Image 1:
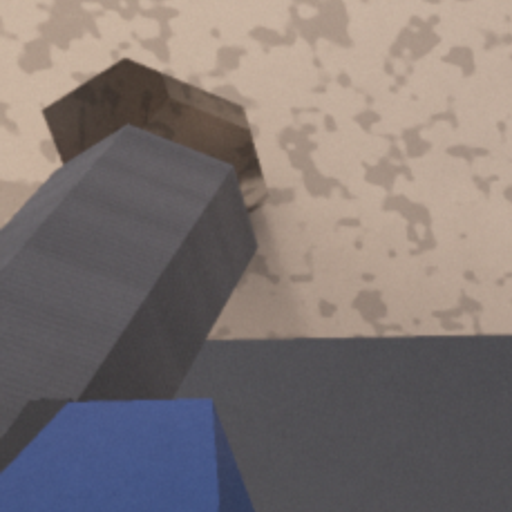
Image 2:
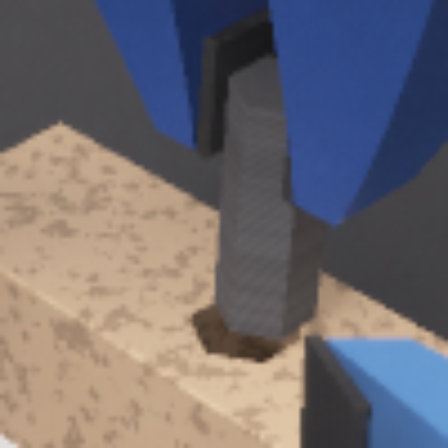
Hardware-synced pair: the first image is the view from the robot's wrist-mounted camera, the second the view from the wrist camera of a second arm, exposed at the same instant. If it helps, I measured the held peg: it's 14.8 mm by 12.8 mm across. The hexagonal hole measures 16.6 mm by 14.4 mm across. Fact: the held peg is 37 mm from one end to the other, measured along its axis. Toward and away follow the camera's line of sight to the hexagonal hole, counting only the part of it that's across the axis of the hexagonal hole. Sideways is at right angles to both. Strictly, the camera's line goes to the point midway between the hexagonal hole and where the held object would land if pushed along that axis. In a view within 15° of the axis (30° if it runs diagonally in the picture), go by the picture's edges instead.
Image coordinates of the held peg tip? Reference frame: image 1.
(159, 209)

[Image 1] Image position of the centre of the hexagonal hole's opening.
(159, 157)

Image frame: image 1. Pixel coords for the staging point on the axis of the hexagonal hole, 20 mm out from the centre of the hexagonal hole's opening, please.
(7, 351)

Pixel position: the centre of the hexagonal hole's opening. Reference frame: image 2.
(245, 327)

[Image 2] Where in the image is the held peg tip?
(264, 308)

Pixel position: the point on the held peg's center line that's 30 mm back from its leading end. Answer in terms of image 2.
(280, 129)

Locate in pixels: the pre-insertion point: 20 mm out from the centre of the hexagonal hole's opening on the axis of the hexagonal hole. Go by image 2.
(255, 211)

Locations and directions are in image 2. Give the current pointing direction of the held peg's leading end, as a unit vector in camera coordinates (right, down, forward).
[0.02, 0.75, 0.67]

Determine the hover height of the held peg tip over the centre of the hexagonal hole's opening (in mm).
1.7 mm

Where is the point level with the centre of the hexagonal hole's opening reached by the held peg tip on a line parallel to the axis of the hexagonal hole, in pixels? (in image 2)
(263, 317)

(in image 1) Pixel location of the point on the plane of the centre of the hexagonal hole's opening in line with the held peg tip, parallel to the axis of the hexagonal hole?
(169, 196)

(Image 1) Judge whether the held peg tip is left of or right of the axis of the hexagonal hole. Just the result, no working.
Right

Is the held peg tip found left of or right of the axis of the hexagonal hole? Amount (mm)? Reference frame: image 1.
Right, 2.2 mm

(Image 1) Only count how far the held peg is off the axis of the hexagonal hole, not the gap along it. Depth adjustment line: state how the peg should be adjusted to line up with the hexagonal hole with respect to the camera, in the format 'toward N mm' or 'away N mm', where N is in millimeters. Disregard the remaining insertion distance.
toward 2.7 mm

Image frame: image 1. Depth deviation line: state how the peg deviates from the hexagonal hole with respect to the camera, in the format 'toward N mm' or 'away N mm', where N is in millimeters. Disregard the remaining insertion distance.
away 2.7 mm

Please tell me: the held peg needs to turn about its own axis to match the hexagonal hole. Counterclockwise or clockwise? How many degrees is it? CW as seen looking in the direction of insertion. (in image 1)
Clockwise, 1 degree
